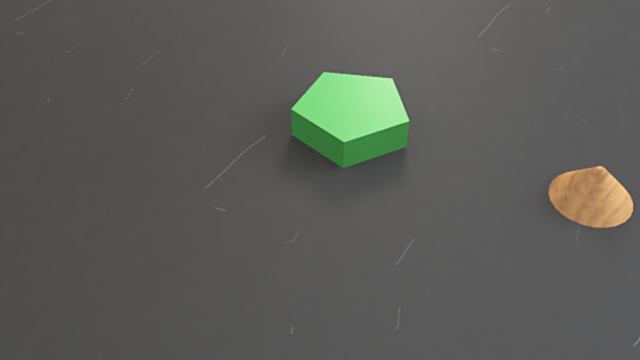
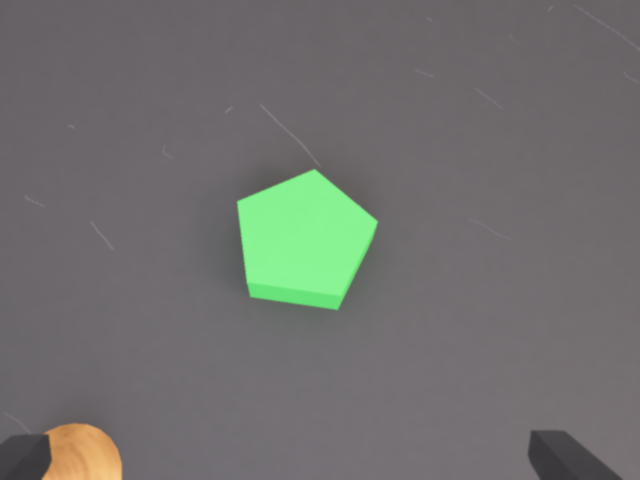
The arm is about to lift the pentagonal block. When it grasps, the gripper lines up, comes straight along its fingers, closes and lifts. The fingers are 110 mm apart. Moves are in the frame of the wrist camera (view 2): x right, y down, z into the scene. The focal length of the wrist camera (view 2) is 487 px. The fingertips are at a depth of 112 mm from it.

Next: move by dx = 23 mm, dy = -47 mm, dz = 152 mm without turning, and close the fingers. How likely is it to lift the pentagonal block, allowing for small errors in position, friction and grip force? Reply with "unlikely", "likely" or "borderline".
unlikely
